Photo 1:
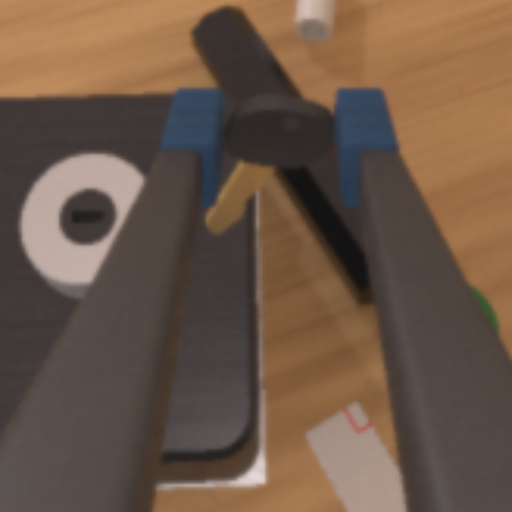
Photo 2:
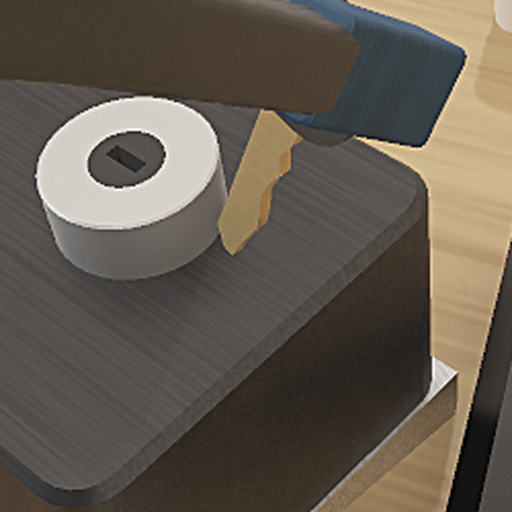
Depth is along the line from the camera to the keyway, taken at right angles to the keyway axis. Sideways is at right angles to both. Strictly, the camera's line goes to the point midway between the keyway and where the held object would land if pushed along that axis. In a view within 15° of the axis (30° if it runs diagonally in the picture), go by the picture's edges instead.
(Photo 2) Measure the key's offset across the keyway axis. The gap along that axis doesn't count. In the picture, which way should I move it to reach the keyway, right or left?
left

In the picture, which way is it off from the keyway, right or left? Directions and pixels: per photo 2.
right

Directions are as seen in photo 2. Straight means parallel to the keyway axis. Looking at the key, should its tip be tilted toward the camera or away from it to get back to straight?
toward

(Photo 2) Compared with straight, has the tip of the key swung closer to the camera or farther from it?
farther

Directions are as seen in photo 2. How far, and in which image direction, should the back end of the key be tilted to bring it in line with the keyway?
19° to the left

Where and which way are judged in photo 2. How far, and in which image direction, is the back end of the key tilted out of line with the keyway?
19° to the right

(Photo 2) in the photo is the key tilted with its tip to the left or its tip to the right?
left

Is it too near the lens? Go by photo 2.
Yes
